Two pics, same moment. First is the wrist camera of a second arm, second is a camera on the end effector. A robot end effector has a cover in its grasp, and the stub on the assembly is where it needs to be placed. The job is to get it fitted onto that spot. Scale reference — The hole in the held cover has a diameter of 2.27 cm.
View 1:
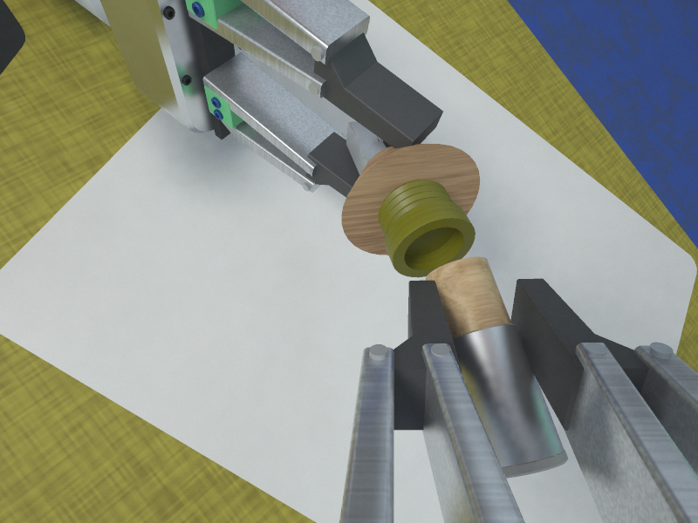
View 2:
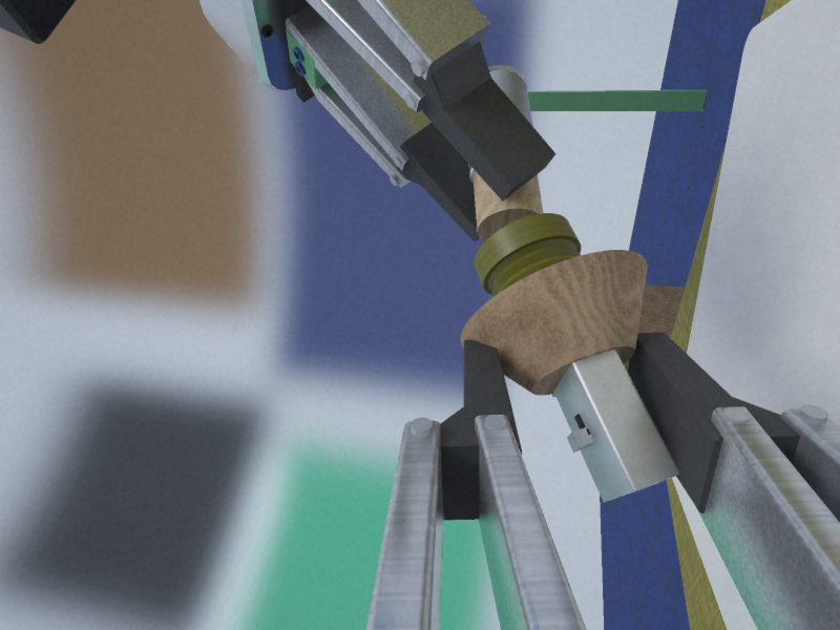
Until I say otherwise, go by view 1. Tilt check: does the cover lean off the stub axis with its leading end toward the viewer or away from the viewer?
toward

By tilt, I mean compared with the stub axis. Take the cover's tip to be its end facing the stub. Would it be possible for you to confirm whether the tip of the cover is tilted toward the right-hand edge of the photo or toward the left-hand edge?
It is tilted toward the right-hand edge.

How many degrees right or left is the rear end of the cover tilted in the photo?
8° left.

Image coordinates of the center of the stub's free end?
(456, 270)

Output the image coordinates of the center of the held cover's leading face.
(434, 249)

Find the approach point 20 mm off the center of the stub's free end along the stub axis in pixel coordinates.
(439, 221)

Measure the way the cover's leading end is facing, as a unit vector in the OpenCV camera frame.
[0.25, 0.75, -0.61]

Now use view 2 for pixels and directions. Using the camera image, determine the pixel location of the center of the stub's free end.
(511, 229)

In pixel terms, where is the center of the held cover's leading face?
(521, 246)

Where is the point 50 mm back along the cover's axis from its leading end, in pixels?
(591, 391)

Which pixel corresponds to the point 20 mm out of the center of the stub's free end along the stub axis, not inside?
(517, 281)

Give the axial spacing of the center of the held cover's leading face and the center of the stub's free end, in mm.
10 mm

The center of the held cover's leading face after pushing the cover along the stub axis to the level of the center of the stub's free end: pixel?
(518, 220)

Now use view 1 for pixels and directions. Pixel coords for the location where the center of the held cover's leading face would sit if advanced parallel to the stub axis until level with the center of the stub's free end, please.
(442, 274)

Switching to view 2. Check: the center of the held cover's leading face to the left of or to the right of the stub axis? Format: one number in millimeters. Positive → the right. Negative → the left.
3

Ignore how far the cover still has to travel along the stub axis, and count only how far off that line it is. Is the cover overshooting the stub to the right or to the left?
right
